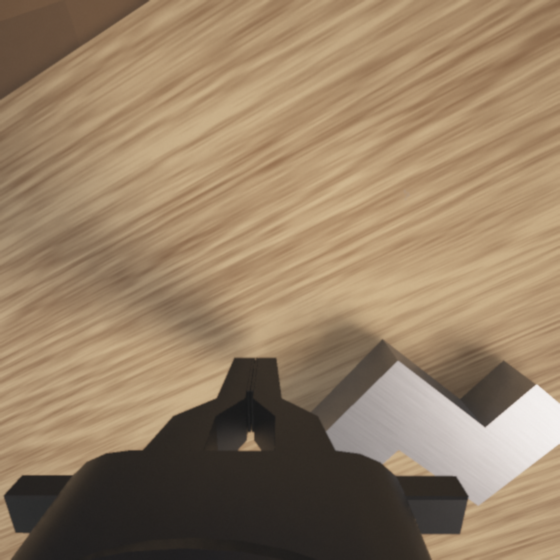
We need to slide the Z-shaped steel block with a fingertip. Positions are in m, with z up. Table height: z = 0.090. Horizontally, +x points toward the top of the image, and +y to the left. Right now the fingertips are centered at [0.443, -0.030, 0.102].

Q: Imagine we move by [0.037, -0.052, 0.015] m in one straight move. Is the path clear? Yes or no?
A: Yes

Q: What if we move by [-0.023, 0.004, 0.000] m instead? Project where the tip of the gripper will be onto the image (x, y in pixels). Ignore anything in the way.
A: [246, 422]

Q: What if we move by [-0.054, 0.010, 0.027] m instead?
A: [224, 548]

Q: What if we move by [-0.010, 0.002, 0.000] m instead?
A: [251, 397]

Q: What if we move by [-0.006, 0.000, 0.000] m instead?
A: [256, 389]
